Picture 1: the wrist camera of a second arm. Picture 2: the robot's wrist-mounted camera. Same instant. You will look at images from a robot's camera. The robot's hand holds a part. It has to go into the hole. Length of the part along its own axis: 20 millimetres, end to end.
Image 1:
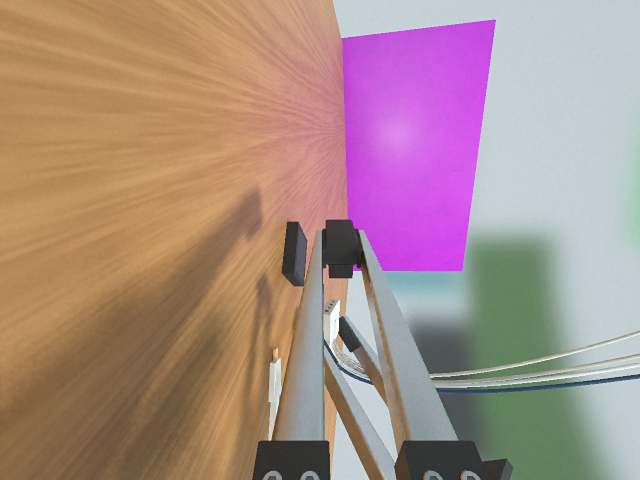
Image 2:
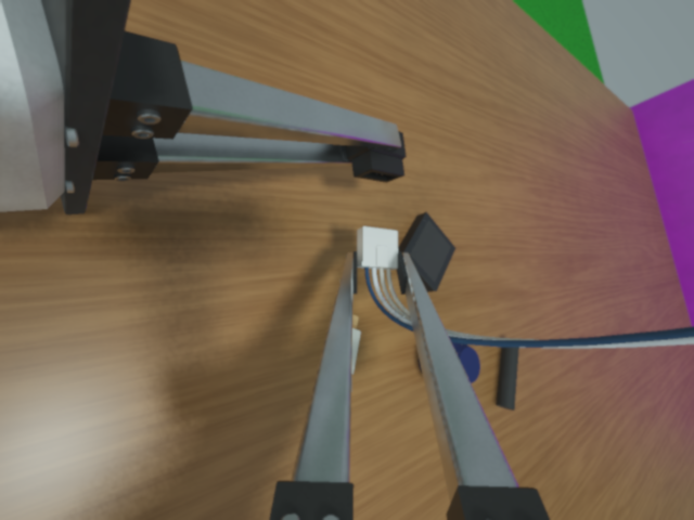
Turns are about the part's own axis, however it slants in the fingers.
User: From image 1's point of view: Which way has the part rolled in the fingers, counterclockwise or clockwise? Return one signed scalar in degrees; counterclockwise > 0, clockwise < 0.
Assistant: 25
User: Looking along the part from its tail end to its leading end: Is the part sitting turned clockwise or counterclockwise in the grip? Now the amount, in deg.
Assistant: 25 deg clockwise
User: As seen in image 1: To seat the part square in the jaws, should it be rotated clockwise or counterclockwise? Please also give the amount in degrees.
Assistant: 25 deg clockwise
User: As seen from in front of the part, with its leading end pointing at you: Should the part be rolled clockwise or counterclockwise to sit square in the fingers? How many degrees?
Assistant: 25 deg clockwise
